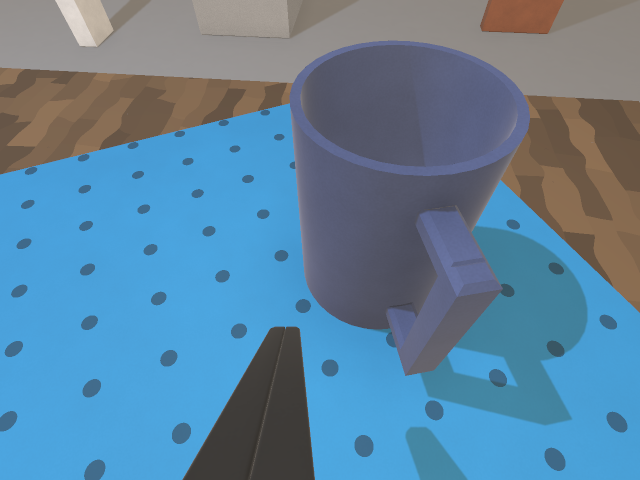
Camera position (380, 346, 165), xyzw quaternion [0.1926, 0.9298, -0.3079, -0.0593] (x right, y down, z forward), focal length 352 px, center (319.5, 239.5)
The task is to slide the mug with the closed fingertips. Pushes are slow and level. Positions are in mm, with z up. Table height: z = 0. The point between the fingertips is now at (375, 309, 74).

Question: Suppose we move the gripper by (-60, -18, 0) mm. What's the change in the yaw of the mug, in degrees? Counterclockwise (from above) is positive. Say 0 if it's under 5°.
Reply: 15
